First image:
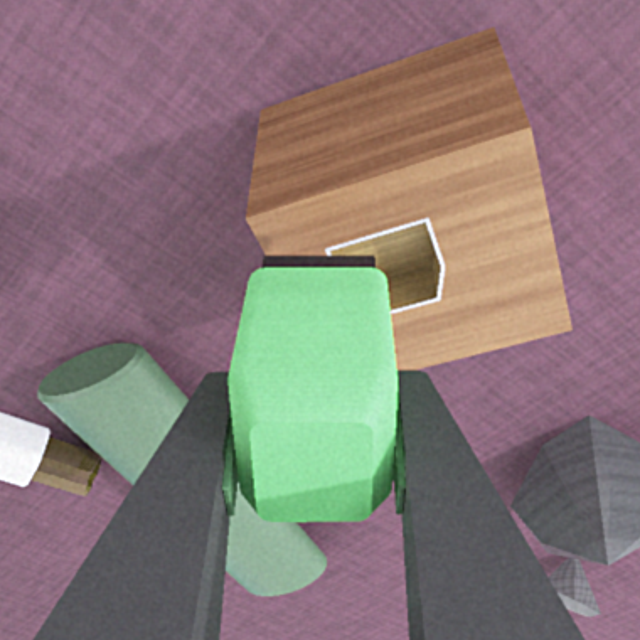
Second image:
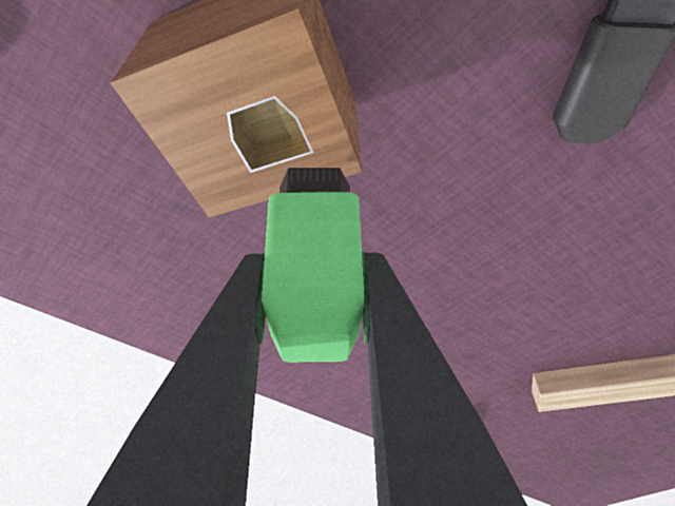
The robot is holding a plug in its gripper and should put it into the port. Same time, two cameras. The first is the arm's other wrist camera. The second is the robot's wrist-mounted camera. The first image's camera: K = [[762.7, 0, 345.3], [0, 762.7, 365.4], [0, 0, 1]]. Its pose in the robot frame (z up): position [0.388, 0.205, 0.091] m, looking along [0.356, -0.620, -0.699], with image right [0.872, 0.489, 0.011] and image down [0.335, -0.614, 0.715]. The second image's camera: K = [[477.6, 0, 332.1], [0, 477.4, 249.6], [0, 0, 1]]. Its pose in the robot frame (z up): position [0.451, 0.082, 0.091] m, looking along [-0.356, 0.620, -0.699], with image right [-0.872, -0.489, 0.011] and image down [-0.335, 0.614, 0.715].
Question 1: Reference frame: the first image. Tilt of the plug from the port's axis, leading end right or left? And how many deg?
0°

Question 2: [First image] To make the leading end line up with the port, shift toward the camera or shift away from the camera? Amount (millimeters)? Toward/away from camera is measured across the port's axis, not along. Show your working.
The first image: leading end at [320, 302], port at [391, 273]
The second image: leading end at [315, 190], port at [266, 134]
Let g be the gap along the axis, d the offset away from the first image's camera, and s the offset to the right in the first image
s ≈ -11.0 mm
In the first image it looks 3.2 mm out along the axis: 0.63 g + 0.78 d + 0.05 s = 3.2
In the second image it looks 9.7 mm out along the axis: 0.54 g - 0.81 d + 0.22 s = 9.7
Solving: g = 13.4 mm, d = -6.0 mm
Answer: away, 6.0 mm

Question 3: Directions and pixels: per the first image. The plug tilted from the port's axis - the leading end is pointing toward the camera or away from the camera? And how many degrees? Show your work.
Leading end at [320, 302]
30 mm back along its center line: [314, 434]
If it were straight, that would be at [317, 471]
The difference has a component of 33.6 px toward the camera
At about 5.48 px/mm, that's 33.6 / 5.48 = 6.1 mm
Its rear end leans asin(6.1 / 30) = 12° that way, so its leading end points away from the camera
Answer: away, 12°

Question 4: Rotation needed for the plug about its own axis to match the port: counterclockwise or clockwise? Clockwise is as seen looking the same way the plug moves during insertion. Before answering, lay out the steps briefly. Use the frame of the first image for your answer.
Across its leading end, its midline runs from [267, 302] to [373, 301]
Matched to the port, that would run from [271, 317] to [370, 285]
So it's rolled about 20° clockwise
Answer: counterclockwise
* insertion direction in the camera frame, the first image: [-0.01, -0.71, 0.70]
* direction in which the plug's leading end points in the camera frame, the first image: [-0.01, -0.56, 0.83]
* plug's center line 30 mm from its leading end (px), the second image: [314, 314]
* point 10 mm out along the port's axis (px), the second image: [262, 160]
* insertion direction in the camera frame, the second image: [-0.01, -0.71, 0.70]
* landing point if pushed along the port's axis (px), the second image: [315, 154]
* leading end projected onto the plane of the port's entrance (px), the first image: [321, 245]
